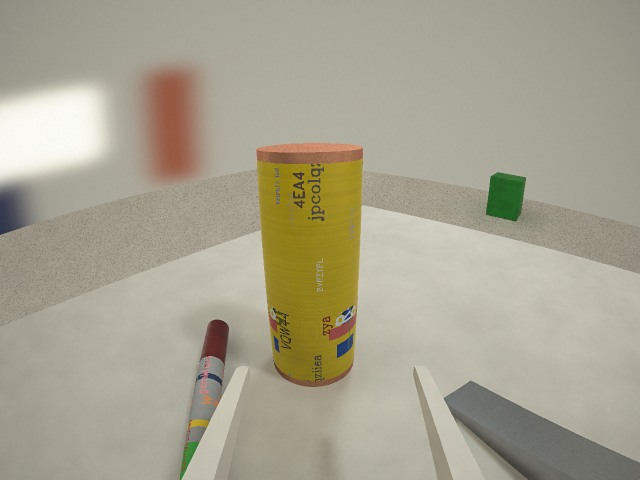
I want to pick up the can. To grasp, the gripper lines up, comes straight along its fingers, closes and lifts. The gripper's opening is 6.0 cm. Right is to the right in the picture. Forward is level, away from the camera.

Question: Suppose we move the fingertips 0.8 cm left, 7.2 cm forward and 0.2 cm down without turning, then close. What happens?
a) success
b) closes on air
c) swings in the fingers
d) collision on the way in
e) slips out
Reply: a
